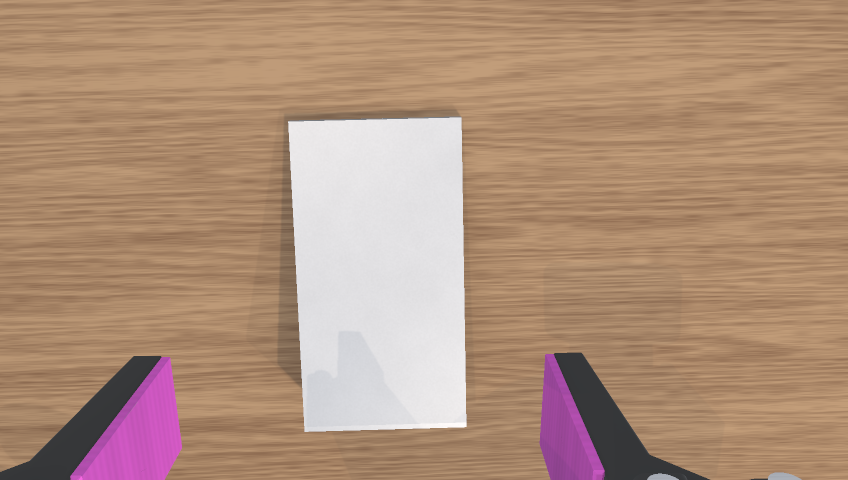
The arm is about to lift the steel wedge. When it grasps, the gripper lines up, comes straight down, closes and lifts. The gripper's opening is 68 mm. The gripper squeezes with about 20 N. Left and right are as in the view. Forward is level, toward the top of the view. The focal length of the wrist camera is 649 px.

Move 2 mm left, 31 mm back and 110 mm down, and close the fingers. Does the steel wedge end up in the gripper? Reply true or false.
true

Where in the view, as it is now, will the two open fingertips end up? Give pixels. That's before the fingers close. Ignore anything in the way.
(285, 311) and (473, 309)

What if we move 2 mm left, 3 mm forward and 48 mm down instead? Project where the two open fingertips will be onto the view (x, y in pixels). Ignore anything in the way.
(233, 289) and (499, 287)
